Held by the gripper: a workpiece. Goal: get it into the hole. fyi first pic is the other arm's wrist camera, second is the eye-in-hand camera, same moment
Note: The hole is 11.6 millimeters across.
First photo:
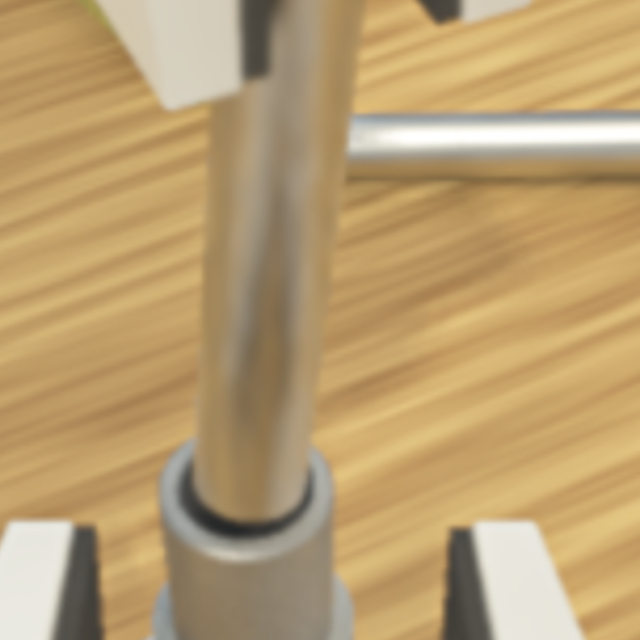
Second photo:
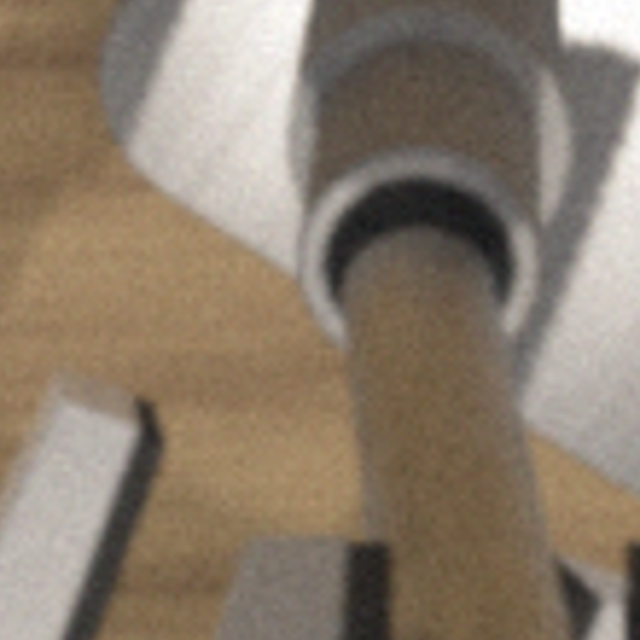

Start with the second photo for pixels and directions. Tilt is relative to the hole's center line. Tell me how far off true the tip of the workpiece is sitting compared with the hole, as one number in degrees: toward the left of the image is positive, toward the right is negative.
6°
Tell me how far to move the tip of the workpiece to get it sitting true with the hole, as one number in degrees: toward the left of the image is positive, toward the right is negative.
-6°
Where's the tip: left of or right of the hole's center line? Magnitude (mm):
right, 0.1 mm
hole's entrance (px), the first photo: x=245, y=486
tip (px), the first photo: x=250, y=478
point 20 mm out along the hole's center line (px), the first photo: x=236, y=316
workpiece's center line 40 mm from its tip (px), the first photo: x=284, y=65
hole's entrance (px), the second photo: x=419, y=268
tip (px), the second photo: x=418, y=300
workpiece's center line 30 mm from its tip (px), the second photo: x=457, y=542
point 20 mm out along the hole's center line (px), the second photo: x=409, y=416
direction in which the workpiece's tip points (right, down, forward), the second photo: [-0.10, -0.58, 0.81]
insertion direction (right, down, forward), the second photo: [0.00, -0.58, 0.81]
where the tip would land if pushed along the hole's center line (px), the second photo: x=419, y=285
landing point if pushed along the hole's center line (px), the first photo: x=250, y=495
